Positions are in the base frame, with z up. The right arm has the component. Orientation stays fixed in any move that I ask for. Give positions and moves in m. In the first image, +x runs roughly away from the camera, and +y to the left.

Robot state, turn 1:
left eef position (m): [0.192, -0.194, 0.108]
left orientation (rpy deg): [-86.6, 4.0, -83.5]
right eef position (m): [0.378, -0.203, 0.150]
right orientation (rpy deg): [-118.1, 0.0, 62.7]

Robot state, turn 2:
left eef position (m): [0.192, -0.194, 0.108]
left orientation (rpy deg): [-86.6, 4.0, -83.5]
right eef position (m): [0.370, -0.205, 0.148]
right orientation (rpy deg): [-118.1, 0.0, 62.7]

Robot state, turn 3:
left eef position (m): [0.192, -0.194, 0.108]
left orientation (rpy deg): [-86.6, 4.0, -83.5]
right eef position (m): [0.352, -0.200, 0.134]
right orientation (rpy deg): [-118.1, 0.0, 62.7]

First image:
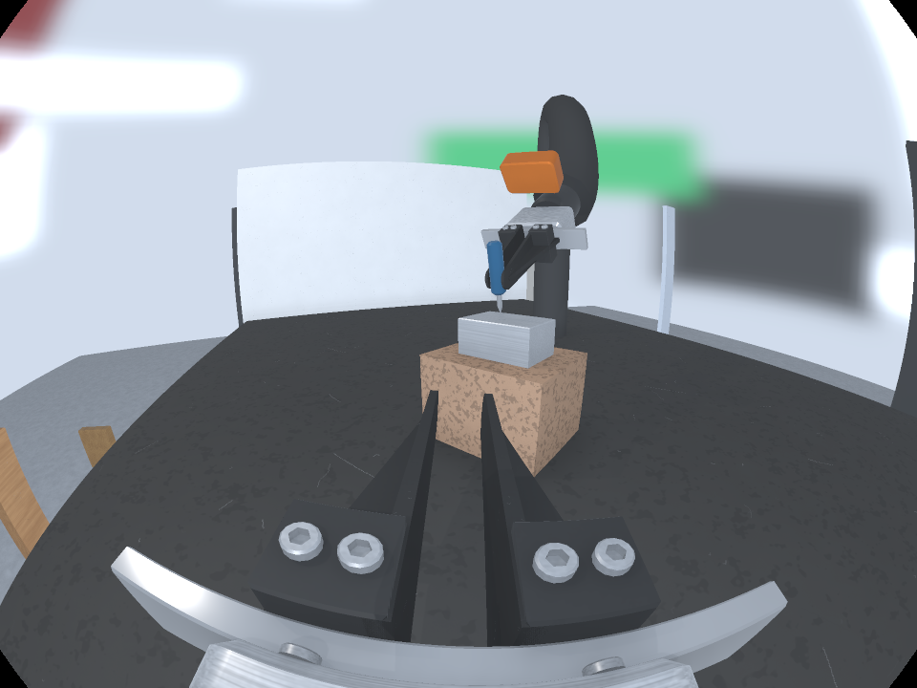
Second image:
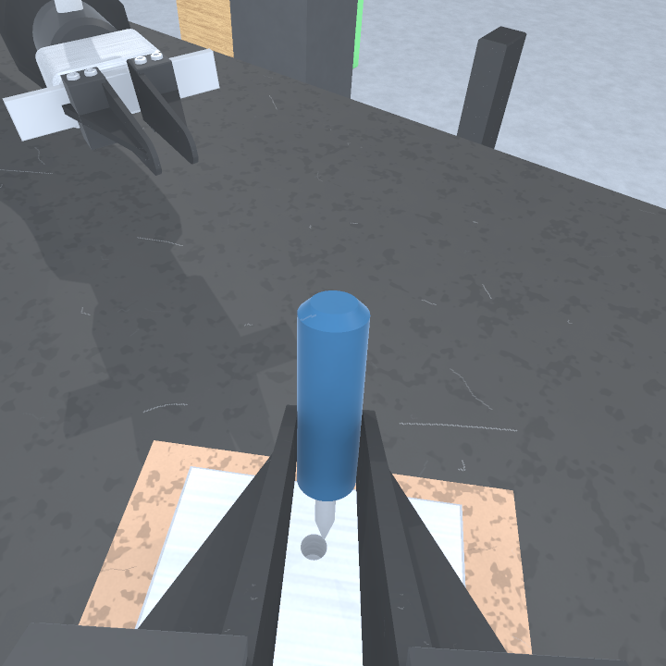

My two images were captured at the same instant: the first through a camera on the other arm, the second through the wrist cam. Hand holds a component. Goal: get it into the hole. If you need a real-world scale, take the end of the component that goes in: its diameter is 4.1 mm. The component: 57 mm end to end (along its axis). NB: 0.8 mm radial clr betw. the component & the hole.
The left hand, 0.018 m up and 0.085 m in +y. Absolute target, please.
[0.192, -0.109, 0.126]
